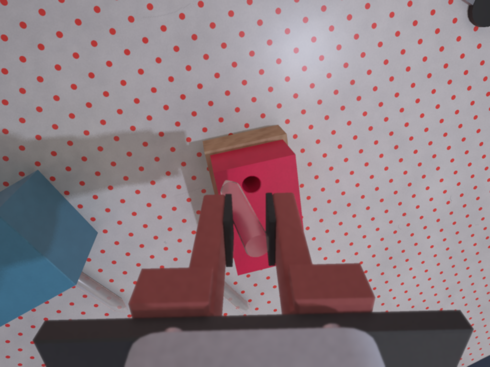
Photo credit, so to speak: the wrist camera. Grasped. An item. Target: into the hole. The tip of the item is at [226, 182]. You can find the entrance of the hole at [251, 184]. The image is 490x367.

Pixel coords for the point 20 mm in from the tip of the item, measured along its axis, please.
[237, 204]
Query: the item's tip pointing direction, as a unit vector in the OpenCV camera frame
[-0.27, -0.45, 0.85]
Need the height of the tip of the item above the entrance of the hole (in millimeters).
13.3
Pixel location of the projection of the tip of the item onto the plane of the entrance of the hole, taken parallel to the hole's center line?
[223, 171]
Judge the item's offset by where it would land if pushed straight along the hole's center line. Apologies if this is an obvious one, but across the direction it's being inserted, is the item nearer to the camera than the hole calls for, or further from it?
nearer
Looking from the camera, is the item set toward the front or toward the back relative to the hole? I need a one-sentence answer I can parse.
It is set toward the front.
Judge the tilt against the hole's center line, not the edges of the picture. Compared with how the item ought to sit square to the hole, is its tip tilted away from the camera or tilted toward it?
Toward it
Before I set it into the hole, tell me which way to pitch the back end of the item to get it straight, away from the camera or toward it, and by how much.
Toward the camera by 4°
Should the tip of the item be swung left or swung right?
It should be swung right.
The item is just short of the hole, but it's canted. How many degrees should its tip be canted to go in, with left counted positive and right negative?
-5°
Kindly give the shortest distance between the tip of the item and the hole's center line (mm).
16.9
